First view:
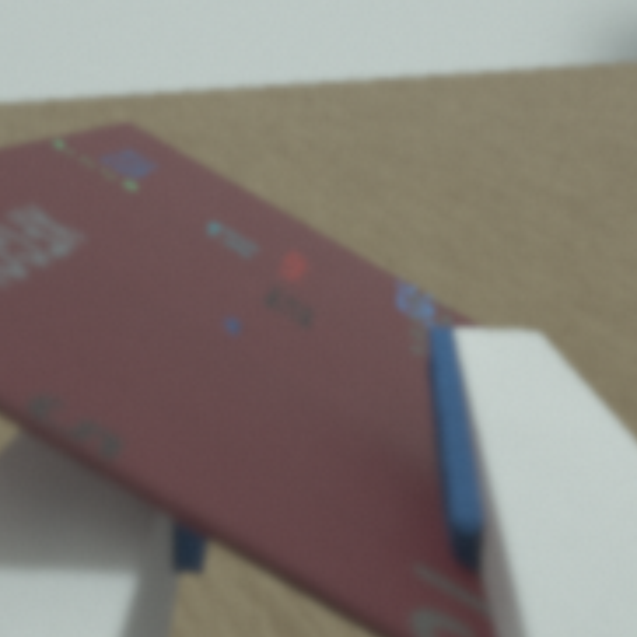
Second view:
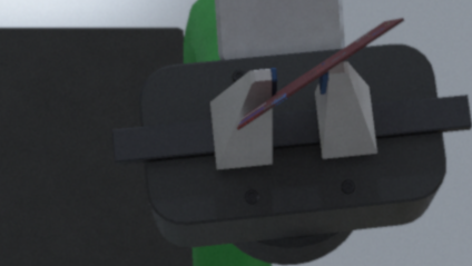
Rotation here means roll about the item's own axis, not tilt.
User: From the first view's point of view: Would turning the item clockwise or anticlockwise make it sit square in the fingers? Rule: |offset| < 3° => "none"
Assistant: Anticlockwise

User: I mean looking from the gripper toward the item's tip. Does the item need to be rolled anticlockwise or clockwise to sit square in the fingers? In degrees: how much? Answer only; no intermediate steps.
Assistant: Anticlockwise, 28°

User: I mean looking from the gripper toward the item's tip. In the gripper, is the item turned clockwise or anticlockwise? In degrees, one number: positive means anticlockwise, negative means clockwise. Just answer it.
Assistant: -28

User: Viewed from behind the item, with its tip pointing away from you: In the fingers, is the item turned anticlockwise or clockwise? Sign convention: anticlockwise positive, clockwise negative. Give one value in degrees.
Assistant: -28
